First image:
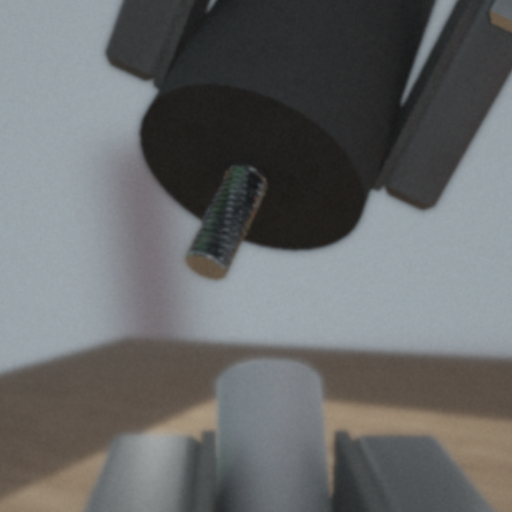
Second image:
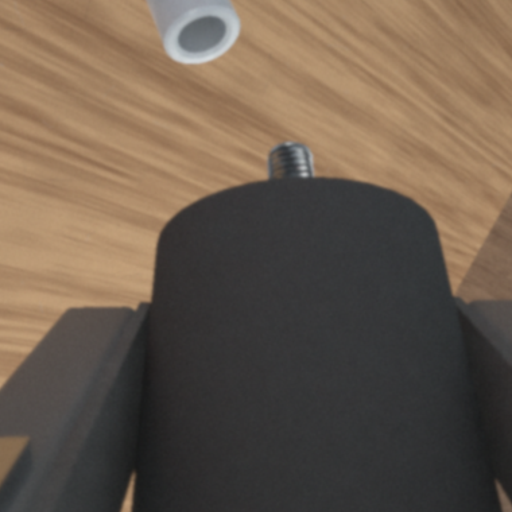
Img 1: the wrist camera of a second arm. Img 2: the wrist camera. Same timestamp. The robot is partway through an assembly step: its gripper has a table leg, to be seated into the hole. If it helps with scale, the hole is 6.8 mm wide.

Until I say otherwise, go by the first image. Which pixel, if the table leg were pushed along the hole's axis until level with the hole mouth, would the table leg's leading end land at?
(202, 398)
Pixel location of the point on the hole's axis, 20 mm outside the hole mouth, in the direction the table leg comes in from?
(262, 226)
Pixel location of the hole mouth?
(268, 380)
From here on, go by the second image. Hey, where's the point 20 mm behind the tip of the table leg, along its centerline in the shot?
(298, 298)
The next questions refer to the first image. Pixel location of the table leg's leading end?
(204, 268)
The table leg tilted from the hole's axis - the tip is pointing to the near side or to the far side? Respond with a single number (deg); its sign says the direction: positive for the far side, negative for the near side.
4
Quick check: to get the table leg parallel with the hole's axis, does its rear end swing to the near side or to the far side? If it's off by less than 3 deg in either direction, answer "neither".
Far side
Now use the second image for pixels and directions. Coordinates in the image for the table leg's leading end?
(289, 154)
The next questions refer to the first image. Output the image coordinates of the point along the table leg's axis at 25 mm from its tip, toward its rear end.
(273, 125)
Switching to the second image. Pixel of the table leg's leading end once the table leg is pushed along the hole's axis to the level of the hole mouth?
(243, 56)
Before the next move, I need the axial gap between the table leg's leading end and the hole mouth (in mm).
17 mm
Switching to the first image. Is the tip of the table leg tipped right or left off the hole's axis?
Left
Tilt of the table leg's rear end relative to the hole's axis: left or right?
Right
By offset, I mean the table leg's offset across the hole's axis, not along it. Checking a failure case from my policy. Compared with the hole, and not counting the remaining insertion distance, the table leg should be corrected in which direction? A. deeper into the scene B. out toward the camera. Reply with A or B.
B
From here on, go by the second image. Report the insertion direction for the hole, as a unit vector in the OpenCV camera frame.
[-0.36, -0.84, 0.40]
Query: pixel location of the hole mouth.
(203, 38)
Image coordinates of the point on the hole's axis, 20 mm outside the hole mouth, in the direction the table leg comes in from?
(257, 163)
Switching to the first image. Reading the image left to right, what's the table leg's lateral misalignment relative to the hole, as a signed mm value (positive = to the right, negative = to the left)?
-7 mm
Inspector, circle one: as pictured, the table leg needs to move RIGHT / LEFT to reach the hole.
Right
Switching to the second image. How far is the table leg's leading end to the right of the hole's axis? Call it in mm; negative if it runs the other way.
4
